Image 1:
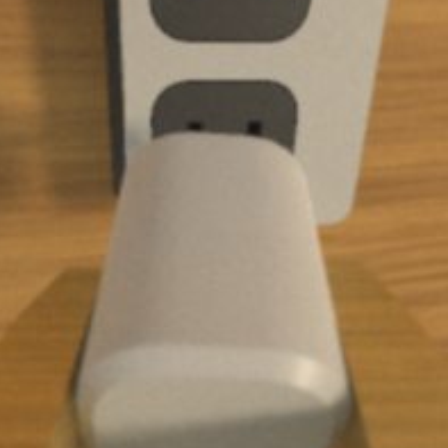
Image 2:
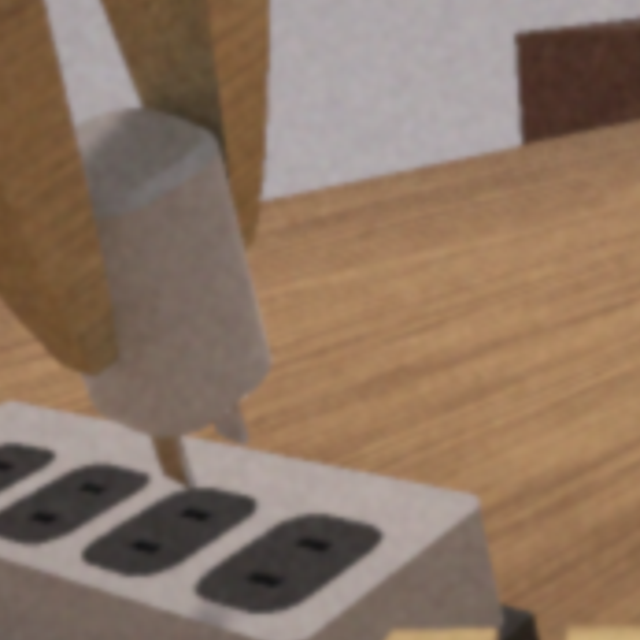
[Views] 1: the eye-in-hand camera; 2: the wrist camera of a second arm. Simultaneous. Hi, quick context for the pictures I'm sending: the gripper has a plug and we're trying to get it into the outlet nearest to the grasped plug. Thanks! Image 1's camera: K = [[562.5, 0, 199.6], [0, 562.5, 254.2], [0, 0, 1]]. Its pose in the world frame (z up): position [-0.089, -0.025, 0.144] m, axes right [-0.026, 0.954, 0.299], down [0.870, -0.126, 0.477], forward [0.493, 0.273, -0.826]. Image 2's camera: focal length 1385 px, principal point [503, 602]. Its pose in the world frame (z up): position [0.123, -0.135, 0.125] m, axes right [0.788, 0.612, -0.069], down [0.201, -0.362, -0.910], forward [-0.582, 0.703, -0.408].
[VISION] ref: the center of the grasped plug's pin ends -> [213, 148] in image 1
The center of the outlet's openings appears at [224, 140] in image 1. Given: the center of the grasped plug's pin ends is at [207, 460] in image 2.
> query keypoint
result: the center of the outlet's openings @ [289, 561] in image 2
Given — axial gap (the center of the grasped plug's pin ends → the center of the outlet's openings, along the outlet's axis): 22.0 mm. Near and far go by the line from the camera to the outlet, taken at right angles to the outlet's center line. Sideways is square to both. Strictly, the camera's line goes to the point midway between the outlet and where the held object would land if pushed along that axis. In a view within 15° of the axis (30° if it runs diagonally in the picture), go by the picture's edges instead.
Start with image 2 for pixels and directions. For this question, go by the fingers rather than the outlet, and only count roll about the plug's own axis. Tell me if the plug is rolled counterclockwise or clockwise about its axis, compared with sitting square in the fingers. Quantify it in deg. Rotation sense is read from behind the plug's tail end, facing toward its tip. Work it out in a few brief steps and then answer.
Across its tip, its midline runs from [177, 484] to [236, 436]
Square in the fingers, that would run from [180, 485] to [233, 435]
So it's rolled about 6° clockwise
=> 6° clockwise
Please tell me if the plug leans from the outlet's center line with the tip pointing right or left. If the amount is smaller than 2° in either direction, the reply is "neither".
neither
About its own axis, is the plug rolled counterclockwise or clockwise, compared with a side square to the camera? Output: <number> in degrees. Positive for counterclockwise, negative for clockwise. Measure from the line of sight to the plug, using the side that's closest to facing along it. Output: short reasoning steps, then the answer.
Across its tip, its midline runs from [177, 484] to [236, 436]
Square to the camera, that would run from [165, 471] to [248, 448]
So it's rolled about 34° counterclockwise
=> 34
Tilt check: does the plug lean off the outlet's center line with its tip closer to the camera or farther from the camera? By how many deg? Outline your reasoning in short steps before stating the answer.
If it were straight, the plug would be seen about 67° from end-on
It's seen about 52° from end-on
Its tail end leans 67 - 52 = 15° closer to the camera, so its tip points farther from the camera
=> 15° farther
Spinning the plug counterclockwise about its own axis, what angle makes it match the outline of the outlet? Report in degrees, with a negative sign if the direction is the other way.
1
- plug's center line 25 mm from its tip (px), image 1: [212, 242]
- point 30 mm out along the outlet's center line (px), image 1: [256, 196]
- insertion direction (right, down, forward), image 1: [-0.14, -0.49, 0.86]
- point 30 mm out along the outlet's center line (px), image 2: [244, 405]
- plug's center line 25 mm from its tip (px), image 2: [168, 336]
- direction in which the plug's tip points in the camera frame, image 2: [0.09, 0.69, 0.72]
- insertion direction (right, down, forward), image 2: [0.17, 0.84, 0.52]
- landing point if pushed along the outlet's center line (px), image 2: [242, 572]
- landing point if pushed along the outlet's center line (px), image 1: [196, 114]
